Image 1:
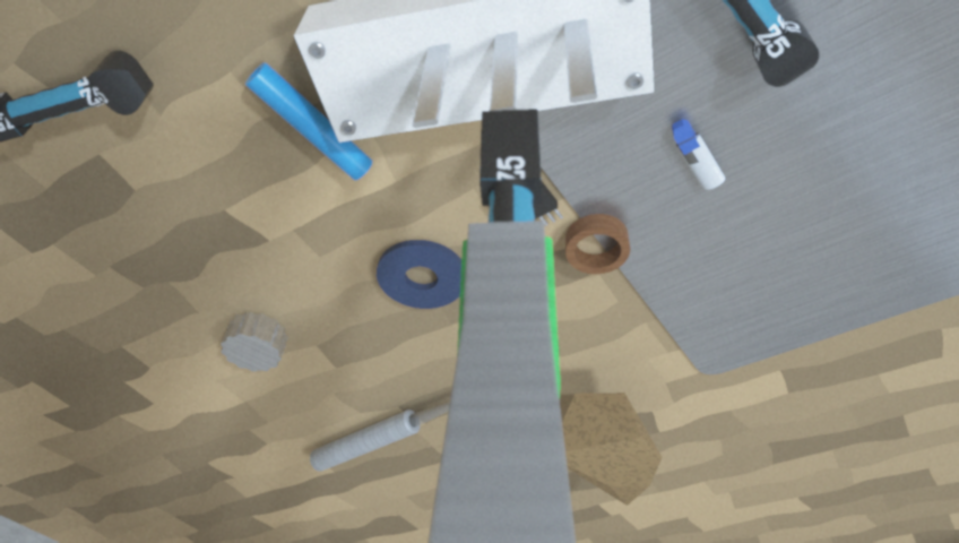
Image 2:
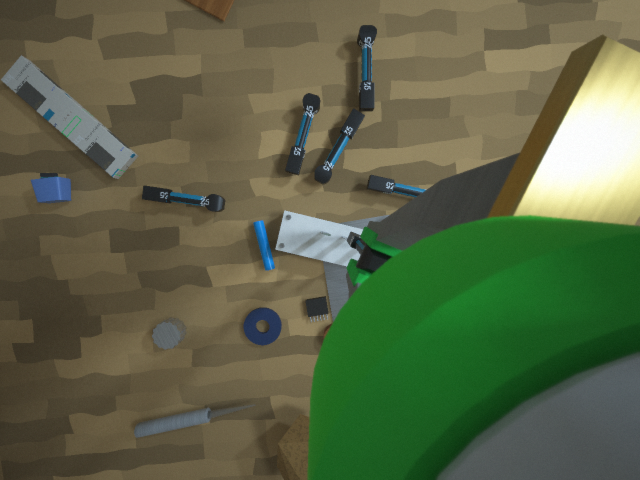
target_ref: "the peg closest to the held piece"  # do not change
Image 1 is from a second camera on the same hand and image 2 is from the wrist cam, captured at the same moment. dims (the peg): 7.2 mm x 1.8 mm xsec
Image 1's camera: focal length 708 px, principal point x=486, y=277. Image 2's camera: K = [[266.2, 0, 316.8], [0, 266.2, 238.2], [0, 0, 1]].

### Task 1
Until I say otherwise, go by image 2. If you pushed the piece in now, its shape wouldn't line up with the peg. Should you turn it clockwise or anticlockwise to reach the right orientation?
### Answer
Turn it anticlockwise.

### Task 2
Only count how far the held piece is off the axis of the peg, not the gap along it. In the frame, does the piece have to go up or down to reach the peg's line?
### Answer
It has to go down in the frame.

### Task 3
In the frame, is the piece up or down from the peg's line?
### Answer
It's up from the line in the frame.

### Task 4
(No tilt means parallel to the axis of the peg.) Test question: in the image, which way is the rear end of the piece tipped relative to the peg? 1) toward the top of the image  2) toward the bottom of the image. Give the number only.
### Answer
2

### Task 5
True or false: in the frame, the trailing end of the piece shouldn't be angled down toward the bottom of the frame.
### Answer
True

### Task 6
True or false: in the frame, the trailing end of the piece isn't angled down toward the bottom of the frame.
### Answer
False

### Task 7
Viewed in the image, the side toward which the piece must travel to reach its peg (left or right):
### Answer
Left

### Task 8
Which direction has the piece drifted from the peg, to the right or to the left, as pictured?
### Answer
It has drifted to the right.

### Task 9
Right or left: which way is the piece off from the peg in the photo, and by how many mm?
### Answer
Right, 2.9 mm
